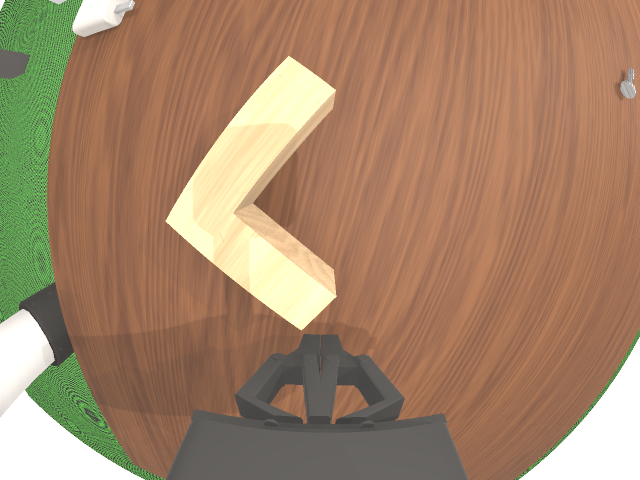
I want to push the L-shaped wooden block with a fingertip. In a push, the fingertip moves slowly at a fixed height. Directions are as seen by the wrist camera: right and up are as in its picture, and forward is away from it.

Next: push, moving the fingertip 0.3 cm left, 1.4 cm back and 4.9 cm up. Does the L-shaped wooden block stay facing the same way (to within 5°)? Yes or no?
No

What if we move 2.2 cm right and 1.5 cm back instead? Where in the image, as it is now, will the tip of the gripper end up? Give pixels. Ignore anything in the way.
[363, 354]

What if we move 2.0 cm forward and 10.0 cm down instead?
[320, 443]

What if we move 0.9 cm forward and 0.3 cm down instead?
[320, 342]
